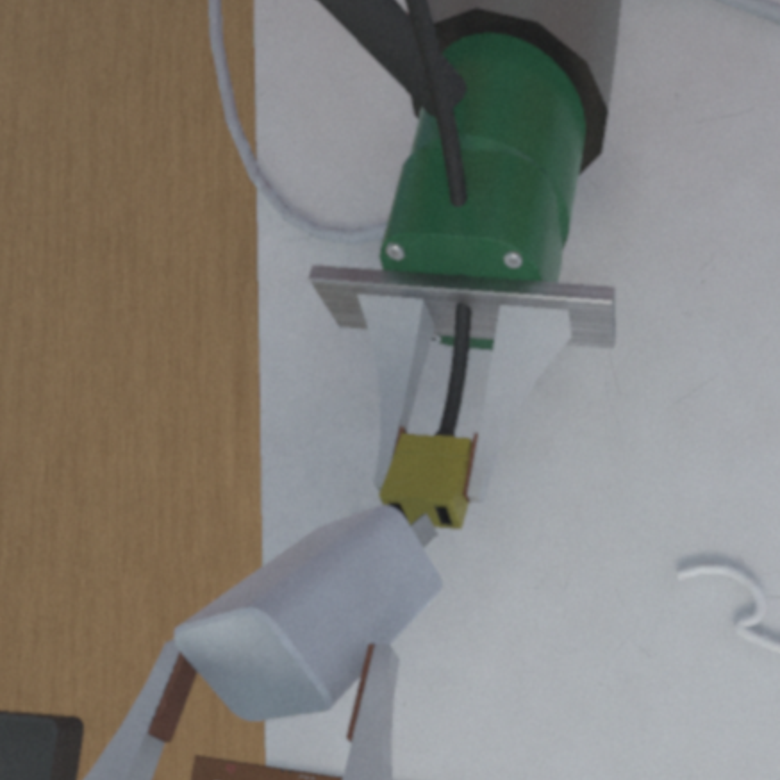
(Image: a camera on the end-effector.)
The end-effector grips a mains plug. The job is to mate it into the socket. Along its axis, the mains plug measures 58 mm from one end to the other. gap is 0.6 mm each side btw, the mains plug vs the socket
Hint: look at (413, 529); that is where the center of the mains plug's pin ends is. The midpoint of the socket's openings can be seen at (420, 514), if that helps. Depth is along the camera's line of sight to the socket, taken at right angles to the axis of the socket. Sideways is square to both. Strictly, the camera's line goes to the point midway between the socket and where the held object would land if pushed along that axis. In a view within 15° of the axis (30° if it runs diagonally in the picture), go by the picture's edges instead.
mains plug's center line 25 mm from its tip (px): (354, 580)
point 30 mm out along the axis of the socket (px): (390, 608)
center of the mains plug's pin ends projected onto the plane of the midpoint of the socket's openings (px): (420, 505)
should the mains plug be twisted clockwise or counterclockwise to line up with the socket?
clockwise
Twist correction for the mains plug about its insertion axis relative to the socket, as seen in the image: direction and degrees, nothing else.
clockwise 29°
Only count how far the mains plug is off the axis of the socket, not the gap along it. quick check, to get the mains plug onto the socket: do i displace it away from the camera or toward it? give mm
away from the camera, 4 mm
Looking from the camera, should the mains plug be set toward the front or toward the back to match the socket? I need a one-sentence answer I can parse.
It should be set toward the back.
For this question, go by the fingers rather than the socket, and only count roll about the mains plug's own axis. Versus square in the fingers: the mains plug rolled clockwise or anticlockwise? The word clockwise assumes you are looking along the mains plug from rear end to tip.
anticlockwise
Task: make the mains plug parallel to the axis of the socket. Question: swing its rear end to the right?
yes
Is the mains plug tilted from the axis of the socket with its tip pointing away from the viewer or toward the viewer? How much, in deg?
16° away
